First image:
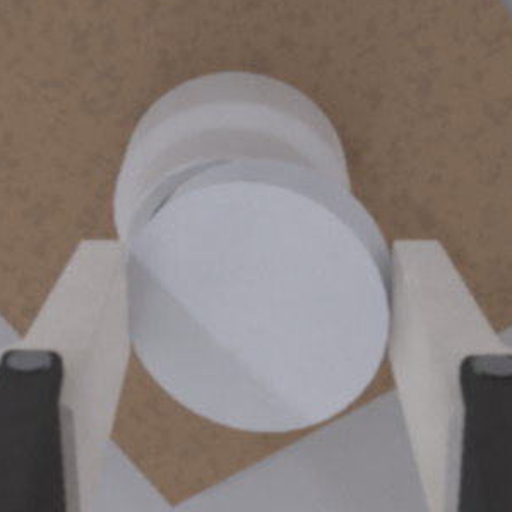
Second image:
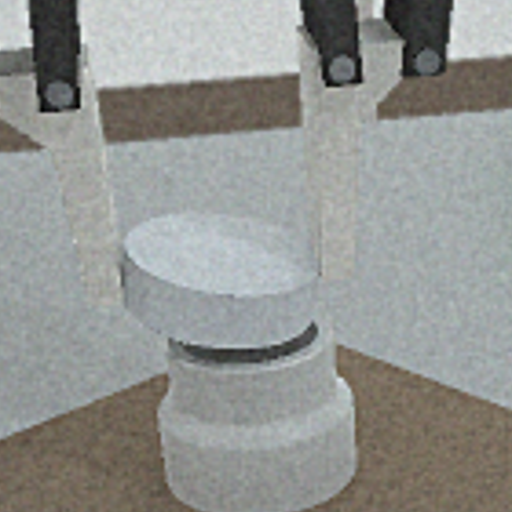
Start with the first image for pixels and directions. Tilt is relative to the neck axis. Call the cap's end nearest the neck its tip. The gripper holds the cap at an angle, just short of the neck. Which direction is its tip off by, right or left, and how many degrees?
Right, 11 degrees

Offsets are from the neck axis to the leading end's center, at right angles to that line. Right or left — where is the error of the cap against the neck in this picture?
Right

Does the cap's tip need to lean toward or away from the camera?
It needs to lean toward the camera.

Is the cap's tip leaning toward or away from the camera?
It's leaning away from the camera.

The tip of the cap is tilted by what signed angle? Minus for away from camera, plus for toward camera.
-5°
